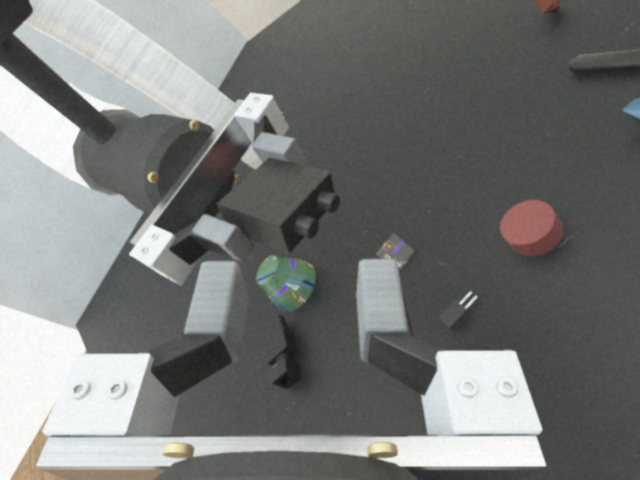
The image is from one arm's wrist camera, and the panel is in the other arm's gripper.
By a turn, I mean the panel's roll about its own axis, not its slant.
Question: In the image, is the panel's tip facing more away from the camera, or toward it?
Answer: toward
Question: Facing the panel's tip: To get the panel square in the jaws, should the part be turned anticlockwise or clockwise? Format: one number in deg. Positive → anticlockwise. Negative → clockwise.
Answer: 16
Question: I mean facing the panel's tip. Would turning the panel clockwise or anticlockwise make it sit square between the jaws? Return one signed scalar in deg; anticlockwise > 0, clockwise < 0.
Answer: 16
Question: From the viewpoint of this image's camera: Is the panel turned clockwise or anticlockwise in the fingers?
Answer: clockwise
